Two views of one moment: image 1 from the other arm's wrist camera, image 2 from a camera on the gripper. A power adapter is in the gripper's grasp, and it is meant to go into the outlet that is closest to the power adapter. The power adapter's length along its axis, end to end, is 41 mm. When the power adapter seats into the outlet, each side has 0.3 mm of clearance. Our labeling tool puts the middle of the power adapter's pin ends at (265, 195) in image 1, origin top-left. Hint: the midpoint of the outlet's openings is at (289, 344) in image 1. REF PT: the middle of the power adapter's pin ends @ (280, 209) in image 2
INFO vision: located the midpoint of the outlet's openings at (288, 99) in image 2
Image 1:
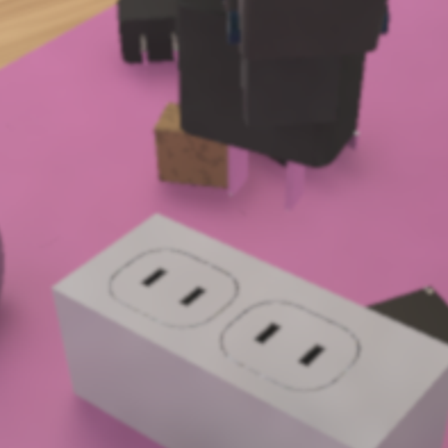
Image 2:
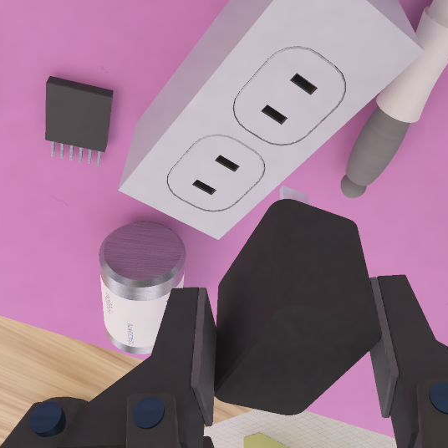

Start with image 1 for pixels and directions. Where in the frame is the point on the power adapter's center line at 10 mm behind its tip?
(267, 152)
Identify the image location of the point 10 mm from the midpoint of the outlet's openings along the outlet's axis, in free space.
(290, 311)
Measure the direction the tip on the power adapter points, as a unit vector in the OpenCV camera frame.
[-0.02, 0.69, 0.72]
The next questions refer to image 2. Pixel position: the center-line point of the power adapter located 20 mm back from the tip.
(285, 276)
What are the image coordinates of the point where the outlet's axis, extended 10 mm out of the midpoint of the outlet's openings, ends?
(291, 120)
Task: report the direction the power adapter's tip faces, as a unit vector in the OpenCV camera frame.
[-0.02, -0.65, 0.76]
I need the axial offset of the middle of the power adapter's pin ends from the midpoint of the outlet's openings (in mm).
38.2
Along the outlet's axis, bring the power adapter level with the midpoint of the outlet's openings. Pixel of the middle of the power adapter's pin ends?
(274, 116)
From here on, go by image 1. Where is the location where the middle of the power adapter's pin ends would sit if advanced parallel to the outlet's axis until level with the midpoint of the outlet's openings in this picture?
(265, 333)
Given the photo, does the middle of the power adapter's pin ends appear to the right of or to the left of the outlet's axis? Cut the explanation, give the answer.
Left
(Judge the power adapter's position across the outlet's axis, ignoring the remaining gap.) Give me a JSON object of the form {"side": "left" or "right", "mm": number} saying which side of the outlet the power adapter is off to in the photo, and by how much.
{"side": "left", "mm": 5.6}
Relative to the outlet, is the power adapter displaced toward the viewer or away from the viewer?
Away from the viewer
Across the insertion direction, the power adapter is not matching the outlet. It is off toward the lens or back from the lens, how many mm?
Back from the lens, 3.6 mm.
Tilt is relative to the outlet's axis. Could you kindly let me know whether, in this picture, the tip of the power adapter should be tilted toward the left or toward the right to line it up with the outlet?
The tip should be tilted toward the right.
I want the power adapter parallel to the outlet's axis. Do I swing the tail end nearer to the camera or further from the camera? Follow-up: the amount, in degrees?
0 degrees
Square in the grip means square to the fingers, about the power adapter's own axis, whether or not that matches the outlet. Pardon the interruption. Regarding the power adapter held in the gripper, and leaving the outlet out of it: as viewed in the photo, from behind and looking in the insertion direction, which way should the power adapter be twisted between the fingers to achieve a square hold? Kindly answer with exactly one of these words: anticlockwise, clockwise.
anticlockwise
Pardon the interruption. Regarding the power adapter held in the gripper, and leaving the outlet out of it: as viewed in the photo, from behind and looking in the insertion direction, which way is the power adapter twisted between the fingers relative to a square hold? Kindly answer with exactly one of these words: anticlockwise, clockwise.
clockwise
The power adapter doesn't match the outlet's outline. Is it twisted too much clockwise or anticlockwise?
anticlockwise
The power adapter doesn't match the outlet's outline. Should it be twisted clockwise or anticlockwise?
clockwise
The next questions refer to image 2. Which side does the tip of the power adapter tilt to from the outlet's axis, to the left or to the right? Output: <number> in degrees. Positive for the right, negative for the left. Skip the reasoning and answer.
0
